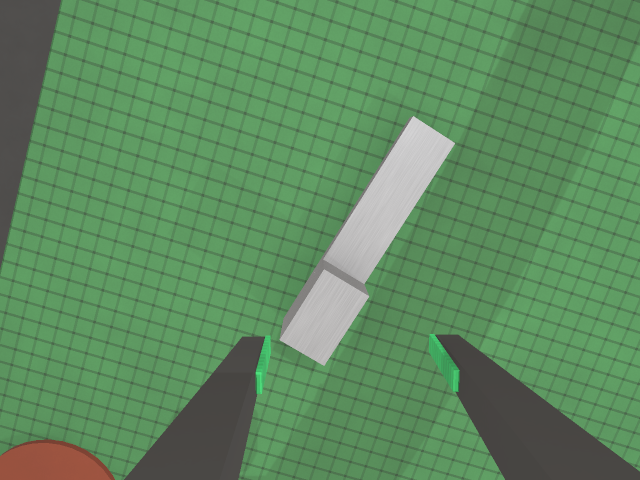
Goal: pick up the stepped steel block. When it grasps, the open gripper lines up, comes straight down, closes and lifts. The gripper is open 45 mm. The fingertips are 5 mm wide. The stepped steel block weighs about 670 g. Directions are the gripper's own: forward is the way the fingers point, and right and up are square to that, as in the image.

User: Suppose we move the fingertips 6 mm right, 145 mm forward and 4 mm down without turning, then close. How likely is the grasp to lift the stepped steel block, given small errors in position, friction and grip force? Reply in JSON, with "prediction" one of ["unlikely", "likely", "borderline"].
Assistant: {"prediction": "unlikely"}
